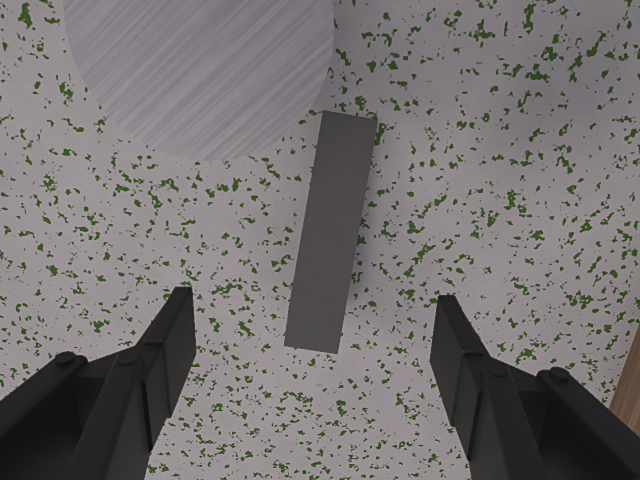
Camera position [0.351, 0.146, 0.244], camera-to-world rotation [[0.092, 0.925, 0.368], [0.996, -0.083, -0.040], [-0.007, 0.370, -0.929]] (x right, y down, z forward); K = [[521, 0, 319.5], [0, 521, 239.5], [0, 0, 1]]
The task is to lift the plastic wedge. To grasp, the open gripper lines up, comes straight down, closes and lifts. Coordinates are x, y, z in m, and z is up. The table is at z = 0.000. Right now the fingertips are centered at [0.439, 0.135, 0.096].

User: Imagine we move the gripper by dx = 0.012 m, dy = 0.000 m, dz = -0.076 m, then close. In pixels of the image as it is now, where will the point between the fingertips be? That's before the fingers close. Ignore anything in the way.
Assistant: [318, 263]

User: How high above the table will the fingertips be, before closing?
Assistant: 0.020 m

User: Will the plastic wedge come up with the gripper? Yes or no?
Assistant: Yes

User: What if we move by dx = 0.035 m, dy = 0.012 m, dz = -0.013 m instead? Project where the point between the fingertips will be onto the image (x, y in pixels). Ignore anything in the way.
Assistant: [354, 385]

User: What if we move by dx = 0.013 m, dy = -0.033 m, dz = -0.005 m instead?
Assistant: [224, 355]

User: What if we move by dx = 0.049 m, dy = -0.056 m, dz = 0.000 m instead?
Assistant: [173, 451]

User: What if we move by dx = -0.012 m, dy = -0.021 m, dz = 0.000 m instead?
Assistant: [245, 297]

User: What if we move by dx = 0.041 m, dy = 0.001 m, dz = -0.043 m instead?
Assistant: [328, 353]

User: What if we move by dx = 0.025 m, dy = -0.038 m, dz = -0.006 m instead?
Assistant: [216, 383]

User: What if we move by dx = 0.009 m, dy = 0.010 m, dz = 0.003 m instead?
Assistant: [346, 350]
